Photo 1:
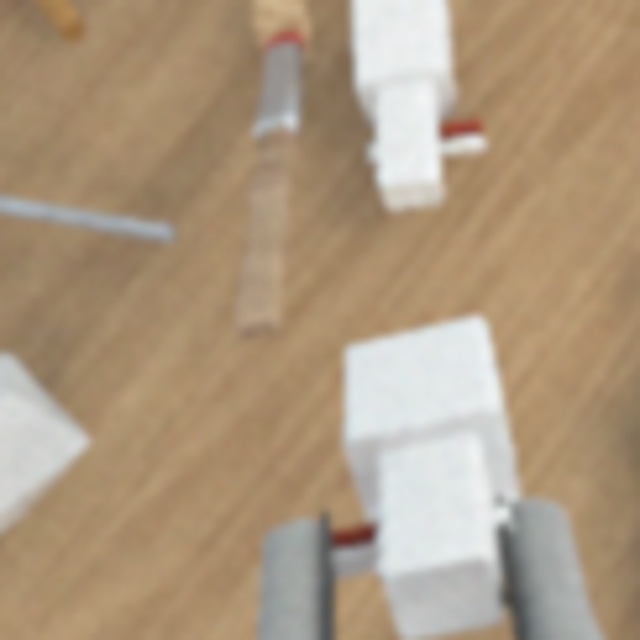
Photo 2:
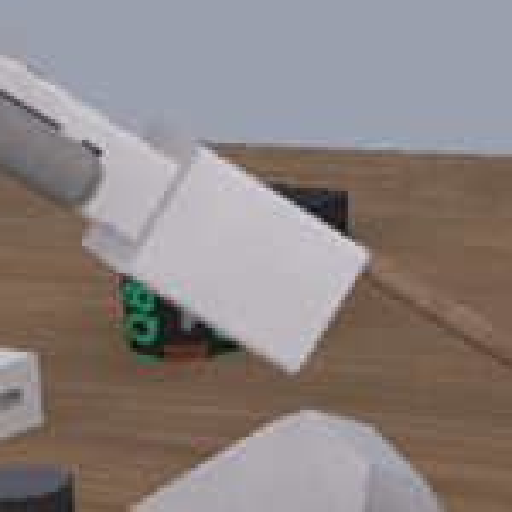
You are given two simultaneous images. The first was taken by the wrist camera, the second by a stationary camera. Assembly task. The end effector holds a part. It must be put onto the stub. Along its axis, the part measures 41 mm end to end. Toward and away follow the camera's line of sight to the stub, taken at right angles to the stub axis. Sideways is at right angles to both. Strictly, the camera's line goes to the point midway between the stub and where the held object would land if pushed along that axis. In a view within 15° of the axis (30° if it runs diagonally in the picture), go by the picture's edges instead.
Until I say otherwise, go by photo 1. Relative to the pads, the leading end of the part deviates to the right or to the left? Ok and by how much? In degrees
Right, 1.3 degrees
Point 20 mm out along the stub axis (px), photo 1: (248, 412)
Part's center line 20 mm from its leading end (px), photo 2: (144, 199)
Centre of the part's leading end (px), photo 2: (305, 299)
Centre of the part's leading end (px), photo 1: (426, 382)
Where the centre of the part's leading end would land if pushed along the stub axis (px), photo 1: (421, 338)
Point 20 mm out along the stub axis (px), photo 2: (207, 164)
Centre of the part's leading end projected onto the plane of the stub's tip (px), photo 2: (388, 349)
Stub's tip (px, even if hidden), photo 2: (353, 254)
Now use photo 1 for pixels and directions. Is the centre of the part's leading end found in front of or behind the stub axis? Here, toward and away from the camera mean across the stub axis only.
Behind
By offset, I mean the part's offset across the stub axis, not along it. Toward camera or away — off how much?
1 mm away from the camera.
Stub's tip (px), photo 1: (256, 328)
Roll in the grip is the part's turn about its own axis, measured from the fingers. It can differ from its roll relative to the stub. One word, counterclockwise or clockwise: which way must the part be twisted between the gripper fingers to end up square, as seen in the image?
clockwise
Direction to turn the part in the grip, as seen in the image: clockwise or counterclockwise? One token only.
clockwise
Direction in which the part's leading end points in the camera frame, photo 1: [-0.03, -0.62, 0.78]
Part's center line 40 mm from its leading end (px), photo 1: (443, 593)
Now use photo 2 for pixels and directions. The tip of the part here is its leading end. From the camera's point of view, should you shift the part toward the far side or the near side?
The far side
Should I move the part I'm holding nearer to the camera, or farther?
I should move it farther.
